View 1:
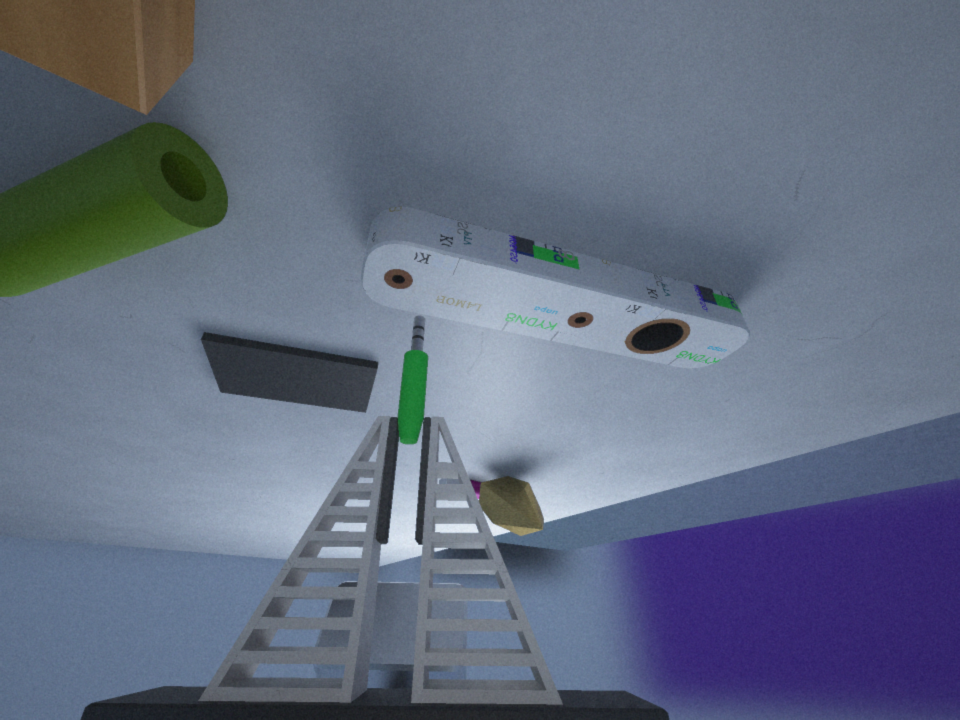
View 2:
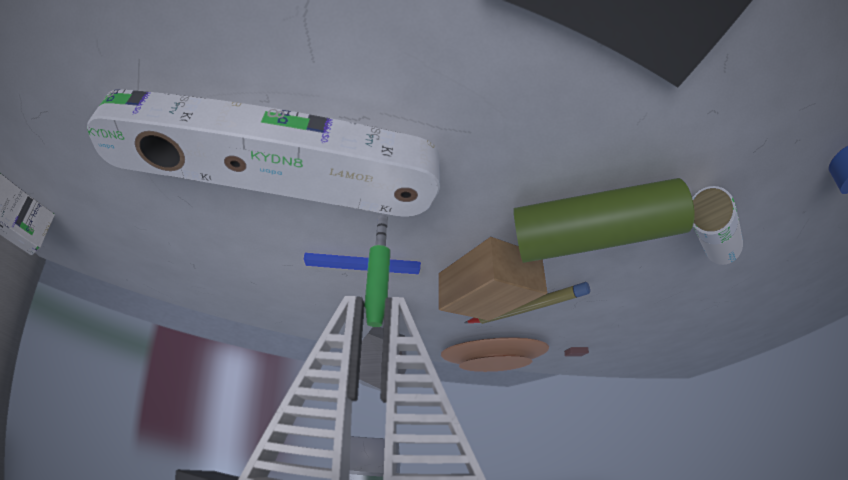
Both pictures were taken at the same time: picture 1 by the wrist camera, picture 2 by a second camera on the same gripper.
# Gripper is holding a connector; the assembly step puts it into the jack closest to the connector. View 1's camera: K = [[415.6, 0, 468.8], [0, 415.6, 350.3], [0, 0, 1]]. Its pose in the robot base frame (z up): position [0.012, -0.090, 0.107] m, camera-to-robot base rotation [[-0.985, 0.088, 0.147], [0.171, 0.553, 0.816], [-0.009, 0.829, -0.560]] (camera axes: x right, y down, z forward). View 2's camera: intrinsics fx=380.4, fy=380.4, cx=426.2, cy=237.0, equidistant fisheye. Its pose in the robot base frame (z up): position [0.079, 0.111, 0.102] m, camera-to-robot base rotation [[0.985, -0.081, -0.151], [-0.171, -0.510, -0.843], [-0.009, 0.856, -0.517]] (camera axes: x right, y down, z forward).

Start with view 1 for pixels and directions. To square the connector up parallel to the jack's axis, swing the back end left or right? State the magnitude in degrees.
0°

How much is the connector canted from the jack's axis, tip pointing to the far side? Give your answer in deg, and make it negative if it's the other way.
-1

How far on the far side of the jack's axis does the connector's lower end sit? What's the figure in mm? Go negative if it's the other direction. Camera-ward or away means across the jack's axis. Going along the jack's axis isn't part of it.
2.4

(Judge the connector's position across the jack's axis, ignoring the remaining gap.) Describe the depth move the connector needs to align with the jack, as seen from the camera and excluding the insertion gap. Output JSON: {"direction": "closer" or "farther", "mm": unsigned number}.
{"direction": "closer", "mm": 2.4}
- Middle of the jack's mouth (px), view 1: [398, 279]
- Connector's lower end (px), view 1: [419, 317]
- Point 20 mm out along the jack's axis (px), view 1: [391, 329]
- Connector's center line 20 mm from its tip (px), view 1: [414, 374]
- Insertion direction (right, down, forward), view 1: [0.01, -0.83, 0.56]
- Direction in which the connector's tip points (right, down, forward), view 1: [0.01, -0.84, 0.54]
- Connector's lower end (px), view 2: [383, 216]
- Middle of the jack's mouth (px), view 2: [405, 194]
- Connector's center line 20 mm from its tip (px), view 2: [378, 266]
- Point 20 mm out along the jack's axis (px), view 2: [403, 240]
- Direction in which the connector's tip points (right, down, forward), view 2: [0.01, -0.84, 0.54]
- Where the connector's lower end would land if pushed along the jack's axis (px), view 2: [385, 188]
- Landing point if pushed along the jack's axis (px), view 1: [422, 287]
